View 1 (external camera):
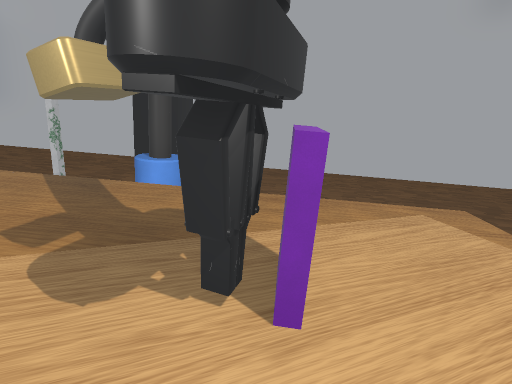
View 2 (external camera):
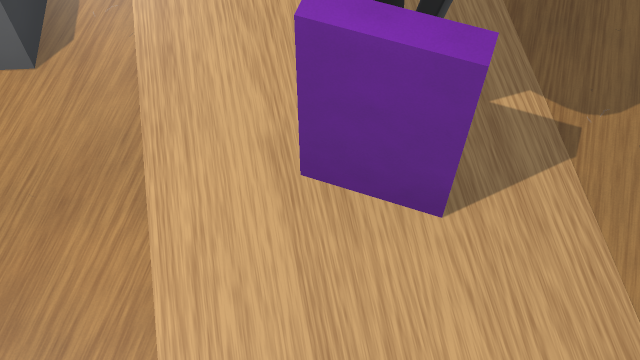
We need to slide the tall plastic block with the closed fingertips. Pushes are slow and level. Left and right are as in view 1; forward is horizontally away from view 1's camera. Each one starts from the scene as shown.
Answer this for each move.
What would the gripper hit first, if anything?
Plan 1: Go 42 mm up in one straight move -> Nothing
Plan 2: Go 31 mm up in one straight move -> Nothing
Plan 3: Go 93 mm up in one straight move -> Nothing
